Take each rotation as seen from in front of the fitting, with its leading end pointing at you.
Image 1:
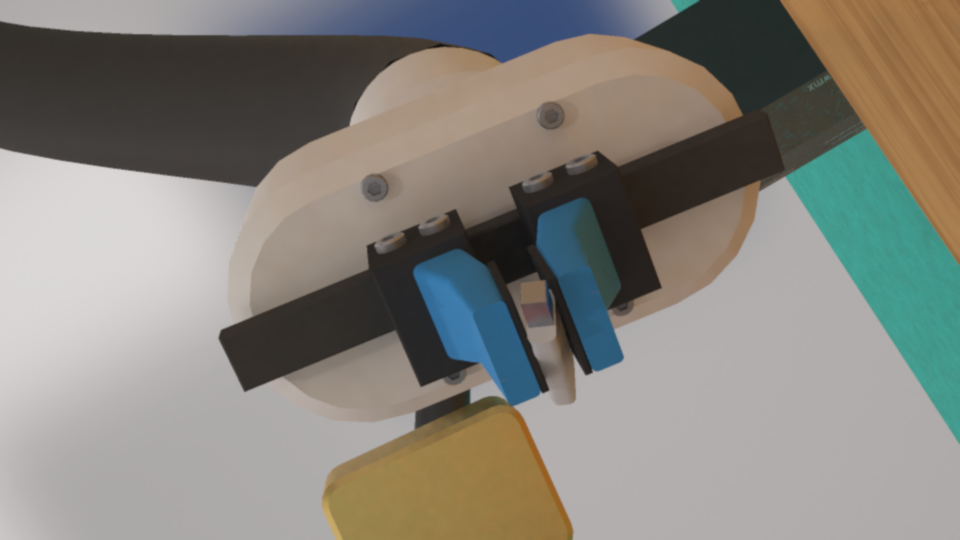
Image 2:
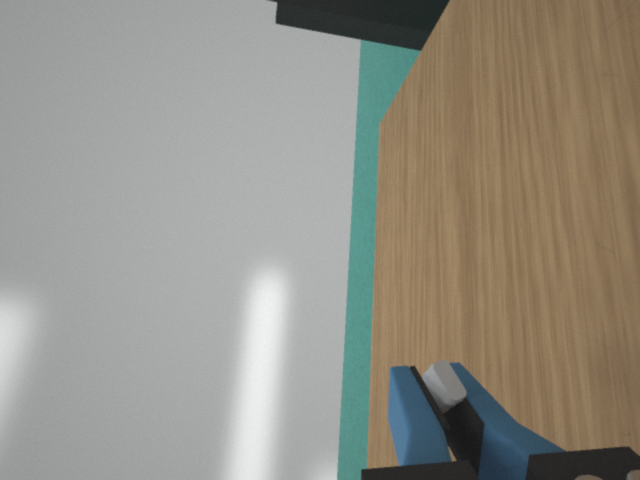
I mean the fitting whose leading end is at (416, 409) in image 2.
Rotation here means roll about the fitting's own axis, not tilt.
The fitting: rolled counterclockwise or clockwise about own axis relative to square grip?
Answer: clockwise
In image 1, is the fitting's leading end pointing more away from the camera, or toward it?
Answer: toward
